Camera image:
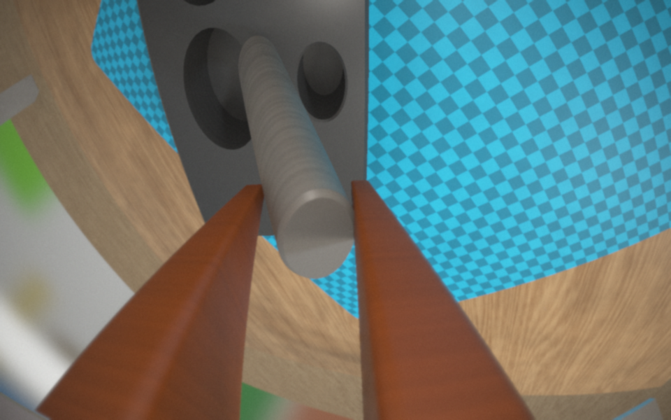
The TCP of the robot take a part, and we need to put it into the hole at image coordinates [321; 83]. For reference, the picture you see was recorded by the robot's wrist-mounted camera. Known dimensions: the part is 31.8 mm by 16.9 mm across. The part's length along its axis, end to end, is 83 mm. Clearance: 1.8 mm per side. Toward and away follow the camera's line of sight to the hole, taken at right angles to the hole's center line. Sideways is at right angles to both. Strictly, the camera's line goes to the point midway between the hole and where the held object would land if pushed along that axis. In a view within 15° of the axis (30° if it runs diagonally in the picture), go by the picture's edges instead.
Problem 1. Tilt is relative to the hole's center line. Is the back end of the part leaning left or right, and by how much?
Right, 20°
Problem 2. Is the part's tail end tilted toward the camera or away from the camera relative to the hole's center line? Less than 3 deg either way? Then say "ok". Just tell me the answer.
ok
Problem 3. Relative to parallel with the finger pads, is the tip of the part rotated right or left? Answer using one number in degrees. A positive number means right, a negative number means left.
-17
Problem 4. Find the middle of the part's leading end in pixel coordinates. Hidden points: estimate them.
(260, 71)
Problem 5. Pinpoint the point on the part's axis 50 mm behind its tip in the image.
(285, 147)
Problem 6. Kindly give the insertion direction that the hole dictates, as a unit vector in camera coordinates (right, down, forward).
[-0.01, -0.67, 0.74]
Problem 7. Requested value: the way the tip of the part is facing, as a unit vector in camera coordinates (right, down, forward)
[-0.32, -0.74, 0.59]
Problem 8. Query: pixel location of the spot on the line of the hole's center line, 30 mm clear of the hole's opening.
(318, 112)
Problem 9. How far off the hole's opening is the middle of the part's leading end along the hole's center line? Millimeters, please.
8.6 mm
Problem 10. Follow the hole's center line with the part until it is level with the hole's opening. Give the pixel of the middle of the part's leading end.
(264, 65)
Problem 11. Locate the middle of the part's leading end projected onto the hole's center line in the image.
(320, 90)
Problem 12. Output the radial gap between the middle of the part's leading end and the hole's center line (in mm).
25.2 mm
